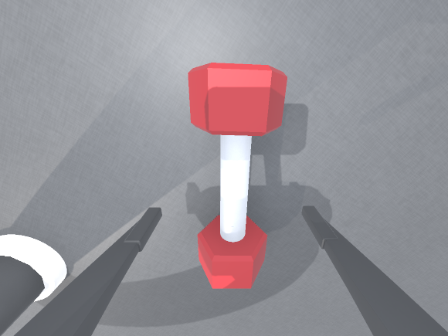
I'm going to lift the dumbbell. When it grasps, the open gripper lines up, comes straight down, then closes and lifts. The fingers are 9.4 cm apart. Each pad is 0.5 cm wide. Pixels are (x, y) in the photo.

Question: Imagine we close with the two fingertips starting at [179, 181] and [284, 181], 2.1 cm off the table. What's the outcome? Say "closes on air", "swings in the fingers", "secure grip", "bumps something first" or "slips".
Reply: secure grip
